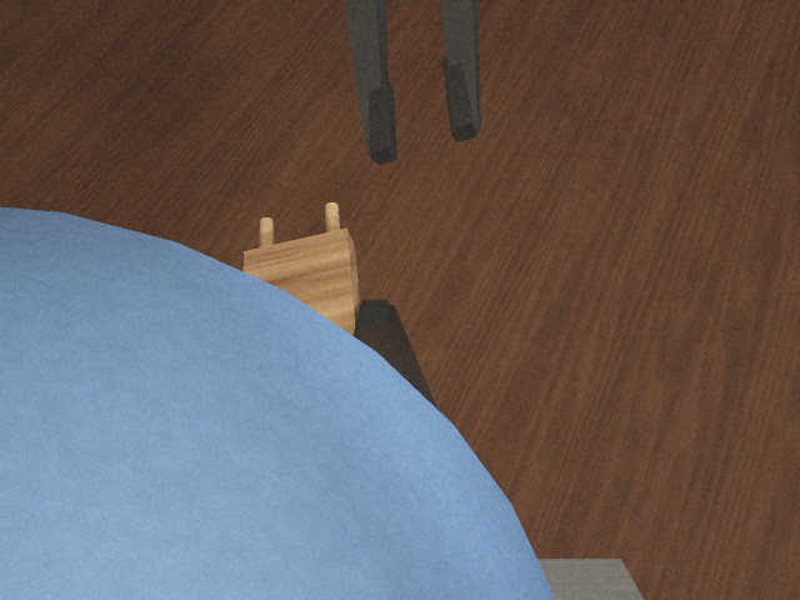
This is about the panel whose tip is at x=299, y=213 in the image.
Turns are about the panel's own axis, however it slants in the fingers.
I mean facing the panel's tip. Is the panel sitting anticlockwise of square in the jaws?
No
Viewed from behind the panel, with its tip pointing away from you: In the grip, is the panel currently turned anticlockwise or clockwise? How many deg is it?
Anticlockwise, 12°
